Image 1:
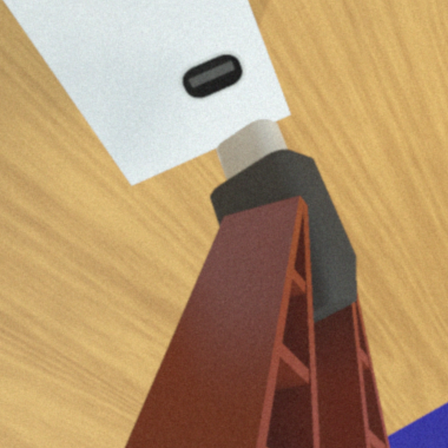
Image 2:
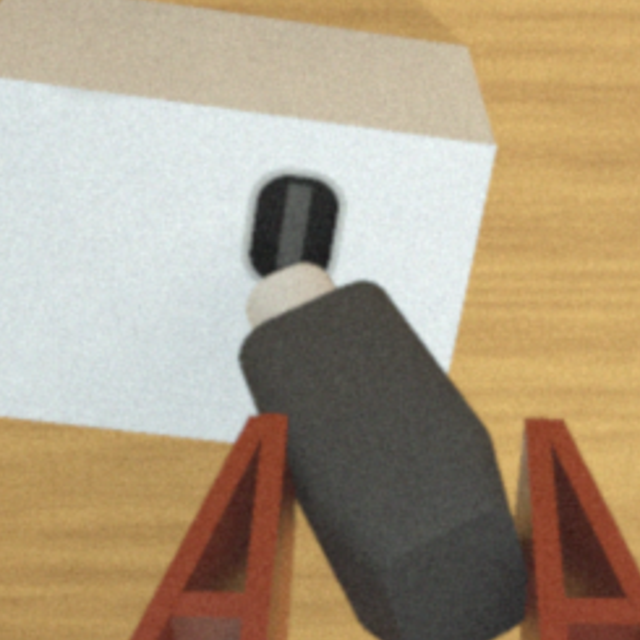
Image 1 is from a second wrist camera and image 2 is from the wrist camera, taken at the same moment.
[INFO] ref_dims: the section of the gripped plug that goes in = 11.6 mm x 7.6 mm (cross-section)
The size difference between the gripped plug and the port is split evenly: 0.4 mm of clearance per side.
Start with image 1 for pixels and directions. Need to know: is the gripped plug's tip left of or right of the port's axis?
Right
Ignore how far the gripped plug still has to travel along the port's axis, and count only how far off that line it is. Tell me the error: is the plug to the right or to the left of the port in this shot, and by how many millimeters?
To the right, 1.5 millimeters
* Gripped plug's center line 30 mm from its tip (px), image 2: (447, 569)
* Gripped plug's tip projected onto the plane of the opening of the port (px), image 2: (299, 217)
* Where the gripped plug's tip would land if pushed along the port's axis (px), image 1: (220, 74)
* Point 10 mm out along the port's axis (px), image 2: (291, 280)
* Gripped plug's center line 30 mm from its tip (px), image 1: (310, 302)
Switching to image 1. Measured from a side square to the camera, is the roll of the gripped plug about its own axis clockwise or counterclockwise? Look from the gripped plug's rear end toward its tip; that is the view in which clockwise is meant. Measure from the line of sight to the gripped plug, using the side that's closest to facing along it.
Counterclockwise
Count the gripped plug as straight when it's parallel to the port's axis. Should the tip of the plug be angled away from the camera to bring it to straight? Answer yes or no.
yes
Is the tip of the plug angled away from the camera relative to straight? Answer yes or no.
no
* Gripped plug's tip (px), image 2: (295, 321)
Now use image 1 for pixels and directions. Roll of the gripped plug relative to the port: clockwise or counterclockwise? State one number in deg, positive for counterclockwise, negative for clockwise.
24
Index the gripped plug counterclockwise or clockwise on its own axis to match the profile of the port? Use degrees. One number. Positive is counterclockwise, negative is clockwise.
-24
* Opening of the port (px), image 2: (293, 231)
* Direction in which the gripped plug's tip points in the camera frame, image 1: [-0.35, -0.80, 0.48]
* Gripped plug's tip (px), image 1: (246, 136)
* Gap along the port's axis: 19.8 mm
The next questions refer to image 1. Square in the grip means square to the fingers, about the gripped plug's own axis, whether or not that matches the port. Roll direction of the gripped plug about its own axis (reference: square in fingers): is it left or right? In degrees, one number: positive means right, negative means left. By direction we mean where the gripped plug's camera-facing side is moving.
-13
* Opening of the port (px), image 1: (212, 76)
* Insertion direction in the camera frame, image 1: [-0.31, -0.56, 0.77]
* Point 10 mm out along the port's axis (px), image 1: (224, 105)
